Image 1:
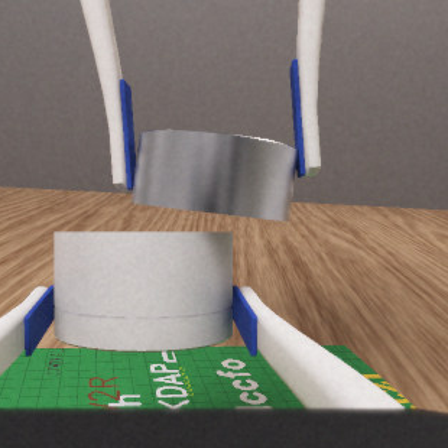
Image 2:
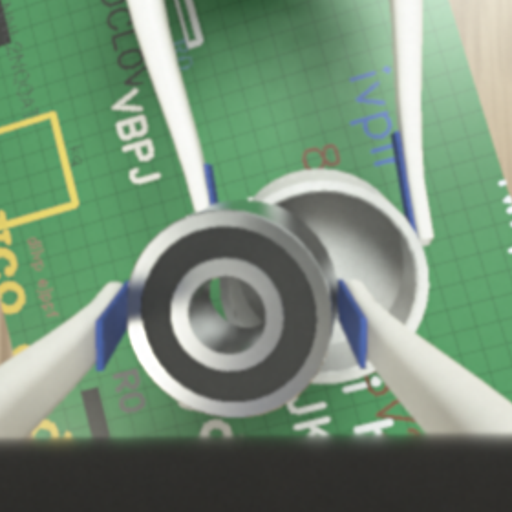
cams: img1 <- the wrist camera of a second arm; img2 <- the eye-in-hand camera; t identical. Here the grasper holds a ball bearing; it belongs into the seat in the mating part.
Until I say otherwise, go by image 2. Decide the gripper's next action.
Swing the ball bearing's rear end 7° right, pivoting on its leading end. Move the ball bearing 19 mm right and 1 mm toward the camera. Then guide it straight in.
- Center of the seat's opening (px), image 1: [143, 231]
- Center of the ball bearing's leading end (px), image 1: [209, 212]
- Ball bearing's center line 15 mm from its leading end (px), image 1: [215, 161]
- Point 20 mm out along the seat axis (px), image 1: [143, 164]
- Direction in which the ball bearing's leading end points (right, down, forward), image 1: [-0.12, 0.99, 0.04]
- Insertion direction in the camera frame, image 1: [0.00, 1.00, -0.02]
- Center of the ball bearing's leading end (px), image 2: [244, 292]
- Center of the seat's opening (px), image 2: [322, 284]
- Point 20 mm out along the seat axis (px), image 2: [327, 308]
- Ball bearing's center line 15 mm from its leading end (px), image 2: [231, 308]
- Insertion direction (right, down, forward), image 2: [0.06, -0.13, 0.99]
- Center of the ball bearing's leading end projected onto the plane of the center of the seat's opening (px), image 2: [246, 286]
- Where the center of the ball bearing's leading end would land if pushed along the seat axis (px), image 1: [209, 231]
